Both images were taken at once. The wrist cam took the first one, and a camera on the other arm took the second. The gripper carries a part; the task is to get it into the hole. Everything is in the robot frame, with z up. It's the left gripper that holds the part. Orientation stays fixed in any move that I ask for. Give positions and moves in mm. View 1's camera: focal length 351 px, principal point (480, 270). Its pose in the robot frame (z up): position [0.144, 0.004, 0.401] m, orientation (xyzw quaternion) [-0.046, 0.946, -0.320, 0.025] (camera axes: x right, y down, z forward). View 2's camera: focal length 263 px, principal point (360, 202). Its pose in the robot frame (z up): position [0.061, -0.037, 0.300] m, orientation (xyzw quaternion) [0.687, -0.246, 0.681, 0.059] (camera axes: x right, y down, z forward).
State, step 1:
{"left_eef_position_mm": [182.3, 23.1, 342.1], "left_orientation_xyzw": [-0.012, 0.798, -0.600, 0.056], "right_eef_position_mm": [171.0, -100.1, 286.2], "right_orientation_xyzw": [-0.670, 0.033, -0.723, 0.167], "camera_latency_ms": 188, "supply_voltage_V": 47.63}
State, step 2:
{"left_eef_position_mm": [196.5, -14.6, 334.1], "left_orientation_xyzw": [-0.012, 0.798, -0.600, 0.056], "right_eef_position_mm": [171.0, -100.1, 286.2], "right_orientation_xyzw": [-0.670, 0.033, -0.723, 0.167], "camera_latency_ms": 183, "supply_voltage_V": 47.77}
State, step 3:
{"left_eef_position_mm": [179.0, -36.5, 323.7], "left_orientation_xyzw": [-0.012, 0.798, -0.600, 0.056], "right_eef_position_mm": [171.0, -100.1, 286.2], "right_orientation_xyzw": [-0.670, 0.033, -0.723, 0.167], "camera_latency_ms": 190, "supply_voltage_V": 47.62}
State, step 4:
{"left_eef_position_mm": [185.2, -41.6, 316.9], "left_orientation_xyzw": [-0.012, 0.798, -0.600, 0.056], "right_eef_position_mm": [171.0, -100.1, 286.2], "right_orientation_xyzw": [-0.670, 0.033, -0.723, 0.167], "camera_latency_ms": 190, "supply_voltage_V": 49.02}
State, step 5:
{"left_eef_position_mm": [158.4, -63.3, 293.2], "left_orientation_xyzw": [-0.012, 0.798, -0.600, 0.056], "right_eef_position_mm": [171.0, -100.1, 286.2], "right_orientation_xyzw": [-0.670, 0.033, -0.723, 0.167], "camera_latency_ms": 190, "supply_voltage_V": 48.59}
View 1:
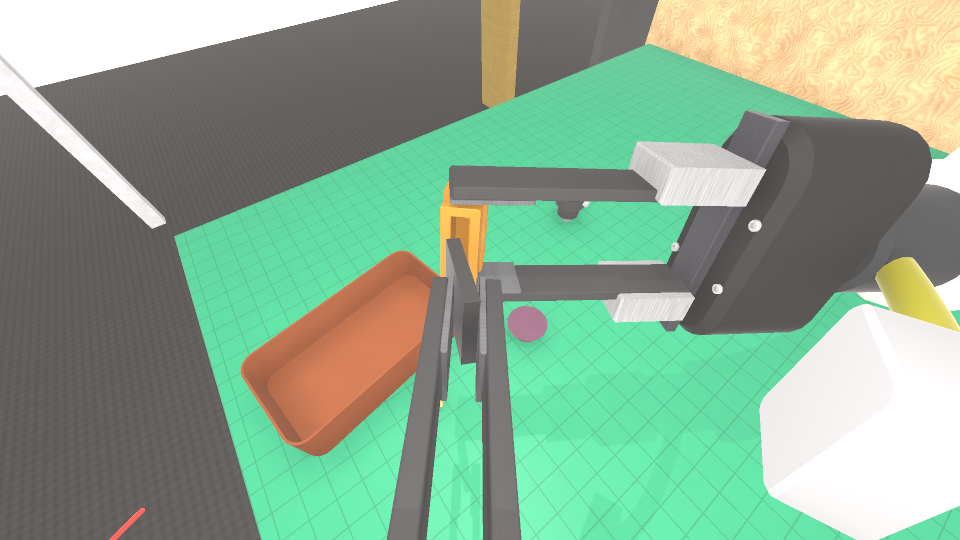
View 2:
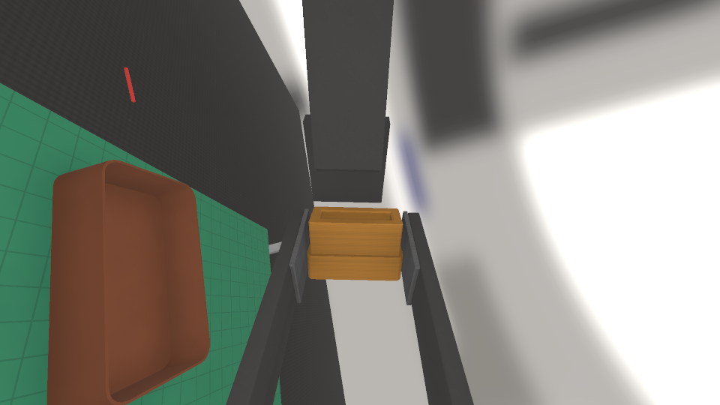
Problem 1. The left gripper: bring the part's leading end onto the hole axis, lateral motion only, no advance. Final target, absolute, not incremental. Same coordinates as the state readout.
[156.7, -64.4, 296.9]
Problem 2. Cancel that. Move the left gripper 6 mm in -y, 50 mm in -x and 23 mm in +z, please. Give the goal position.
[108.4, -69.3, 316.2]
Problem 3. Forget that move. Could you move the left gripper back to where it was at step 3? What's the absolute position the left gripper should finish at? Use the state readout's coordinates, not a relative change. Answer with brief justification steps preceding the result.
Now at [158.4, -63.3, 293.2]
Move by [20.6, 26.8, 30.5]
x: 158.4 + 20.6 = 179.0
y: -63.3 + 26.8 = -36.5
z: 293.2 + 30.5 = 323.7
Answer: [179.0, -36.5, 323.7]
